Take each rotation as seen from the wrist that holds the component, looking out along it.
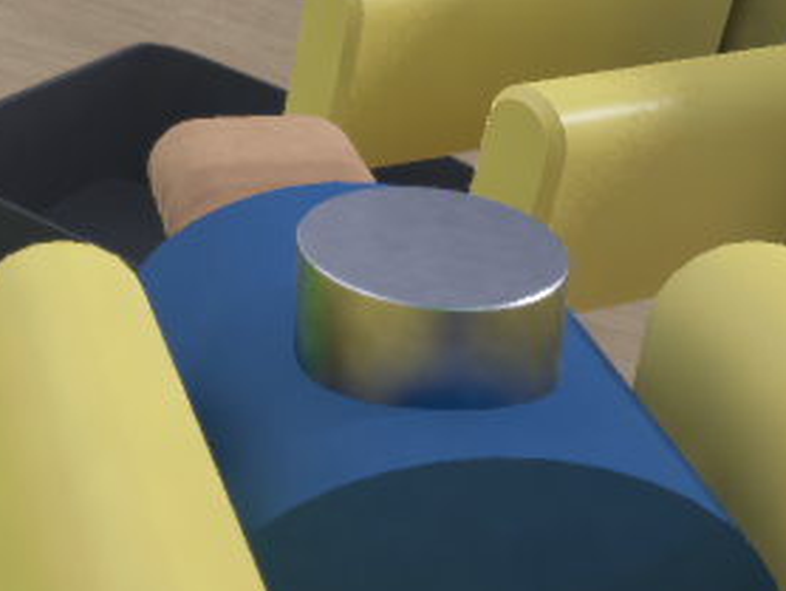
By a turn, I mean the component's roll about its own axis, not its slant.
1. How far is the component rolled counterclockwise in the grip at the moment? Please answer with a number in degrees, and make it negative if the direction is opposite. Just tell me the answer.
5
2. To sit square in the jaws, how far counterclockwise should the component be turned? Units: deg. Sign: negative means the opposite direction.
-5
